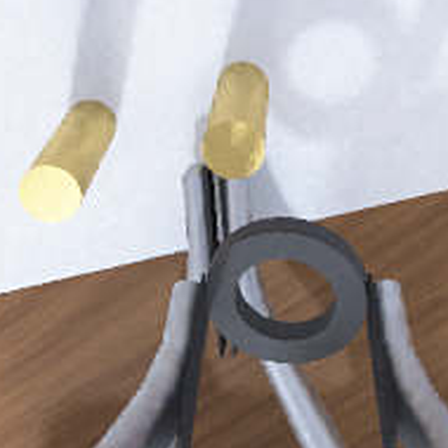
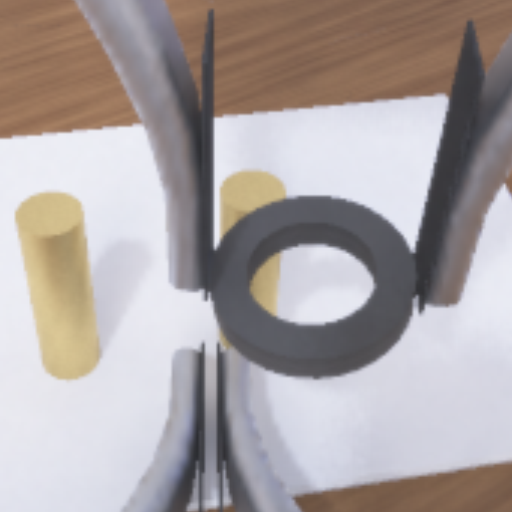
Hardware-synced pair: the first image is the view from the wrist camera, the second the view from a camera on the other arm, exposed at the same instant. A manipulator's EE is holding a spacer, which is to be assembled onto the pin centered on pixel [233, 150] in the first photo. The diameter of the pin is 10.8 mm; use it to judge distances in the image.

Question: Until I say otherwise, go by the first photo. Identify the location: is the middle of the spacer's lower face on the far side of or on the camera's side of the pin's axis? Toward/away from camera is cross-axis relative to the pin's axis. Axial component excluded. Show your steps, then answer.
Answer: The first photo: leading end at (288, 283), pin at (233, 150)
The second photo: leading end at (312, 293), pin at (252, 190)
Let g be the gap along the axis, d the offset away from the first photo's camera, and s the offset to the right in the first photo
s ≈ 10.9 mm
In the first photo it looks 21.9 mm out along the axis: 0.38 g + 0.92 d - 0.09 s = 21.9
In the second photo it looks -14.1 mm out along the axis: 0.76 g - 0.64 d - 0.05 s = -14.1
Solving: g = 2.3 mm, d = 23.9 mm
=> far side
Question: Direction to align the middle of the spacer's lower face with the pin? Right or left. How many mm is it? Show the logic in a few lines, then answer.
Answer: Leading end at (288, 283), pin at (233, 150)
Gap along the axis ≈ 2.3 mm
Pushed straight on, it lands at (288, 276)
Its miss has a component of 62.3 px right
Scale that way ≈ 5.72 px/mm
Offset = 62.3 / 5.72 = 10.9 mm
=> 10.9 mm left
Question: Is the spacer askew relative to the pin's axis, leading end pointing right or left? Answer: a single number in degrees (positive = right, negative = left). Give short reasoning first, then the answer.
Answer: Leading end at (288, 283)
10 mm back along its center line: (281, 319)
If it were straight, that would be at (288, 313)
The difference has a component of 5.7 px left
At about 5.97 px/mm, that's 5.7 / 5.97 = 1.0 mm
Its rear end leans asin(1.0 / 10) = 6° that way, so its leading end points right
=> 6
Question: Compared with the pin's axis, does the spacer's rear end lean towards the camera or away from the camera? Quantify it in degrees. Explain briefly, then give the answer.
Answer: If it were straight, the spacer would be seen about 30° from end-on
It's seen about 37° from end-on
Its rear end leans 37 - 30 = 7° away from the camera, so its leading end points towards the camera
=> 7 deg away
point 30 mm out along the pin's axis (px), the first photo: (221, 230)
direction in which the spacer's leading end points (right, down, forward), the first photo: [0.10, -0.47, 0.88]
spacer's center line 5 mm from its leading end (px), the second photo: (311, 271)
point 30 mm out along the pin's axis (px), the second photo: (260, 28)
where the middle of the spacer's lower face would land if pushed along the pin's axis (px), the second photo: (310, 304)
